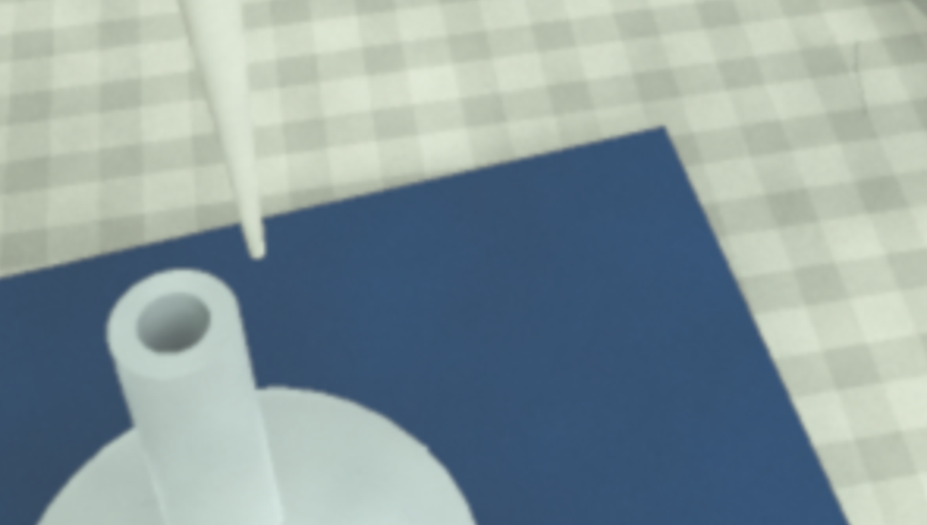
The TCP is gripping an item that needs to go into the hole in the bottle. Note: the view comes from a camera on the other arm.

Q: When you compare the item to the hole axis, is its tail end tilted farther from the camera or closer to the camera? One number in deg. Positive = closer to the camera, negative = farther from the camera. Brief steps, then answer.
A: Tip at (257, 253)
30 mm back along its center line: (211, 10)
If it were straight, that would be at (215, 36)
The difference has a component of 27.1 px farther from the camera
At about 8.18 px/mm, that's 27.1 / 8.18 = 3.3 mm
Its tail end leans asin(3.3 / 30) = 6° that way, so its tip points closer to the camera
So: -6
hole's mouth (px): (173, 322)
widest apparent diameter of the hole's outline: 77 px
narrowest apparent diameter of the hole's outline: 59 px
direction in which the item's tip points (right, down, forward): [0.02, 0.79, 0.61]
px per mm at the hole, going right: 10.3
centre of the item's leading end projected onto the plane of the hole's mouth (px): (270, 317)
